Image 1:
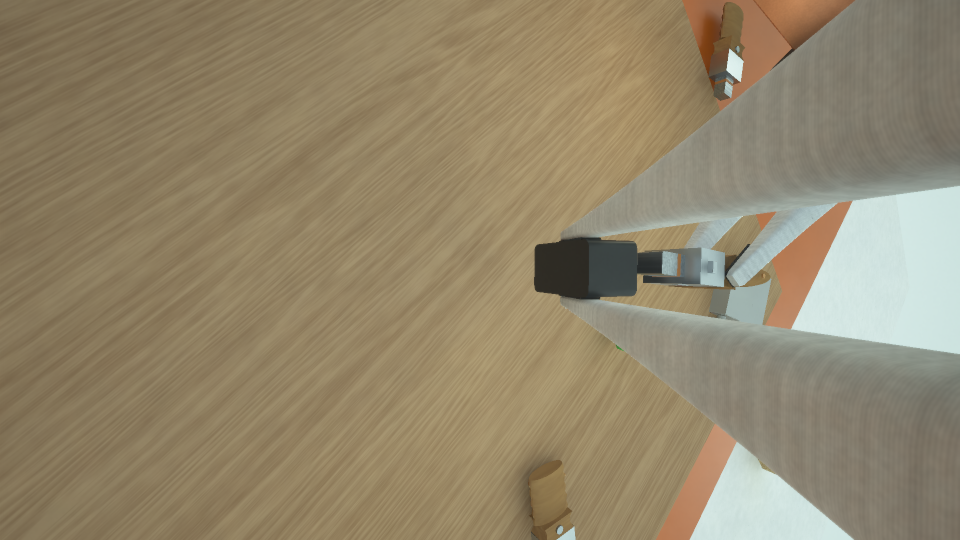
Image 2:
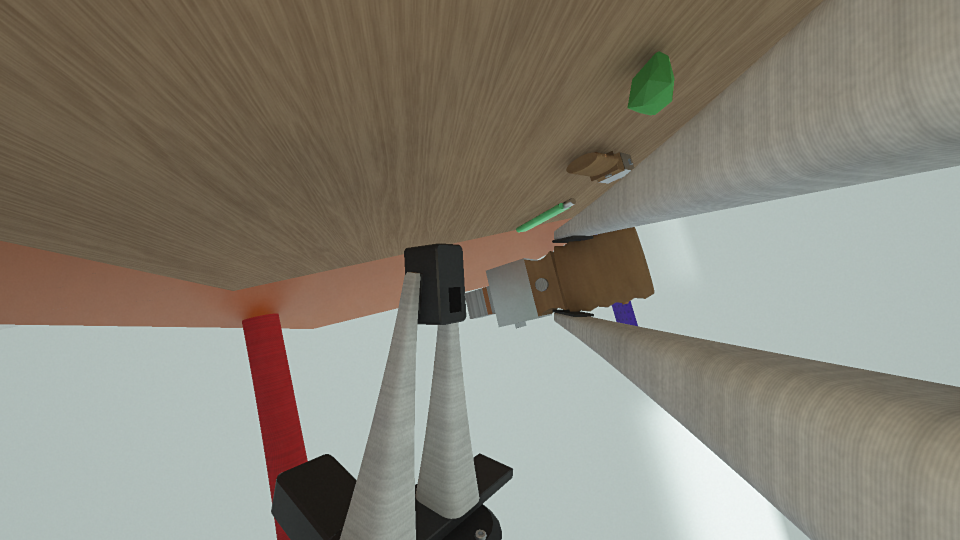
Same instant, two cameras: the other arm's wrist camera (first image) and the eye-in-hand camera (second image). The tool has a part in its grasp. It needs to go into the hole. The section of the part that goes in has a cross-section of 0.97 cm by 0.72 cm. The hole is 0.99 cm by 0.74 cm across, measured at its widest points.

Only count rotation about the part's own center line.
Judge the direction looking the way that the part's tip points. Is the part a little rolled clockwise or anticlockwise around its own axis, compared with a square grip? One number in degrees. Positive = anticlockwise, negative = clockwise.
-1
